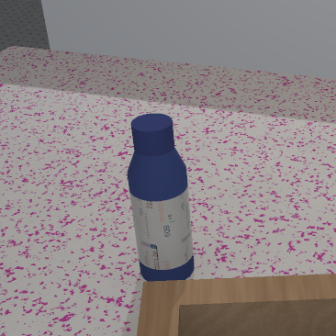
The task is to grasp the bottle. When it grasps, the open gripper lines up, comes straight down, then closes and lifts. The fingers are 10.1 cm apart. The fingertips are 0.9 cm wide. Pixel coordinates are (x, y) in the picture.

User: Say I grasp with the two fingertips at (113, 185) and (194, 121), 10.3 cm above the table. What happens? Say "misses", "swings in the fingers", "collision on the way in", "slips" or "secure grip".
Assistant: secure grip
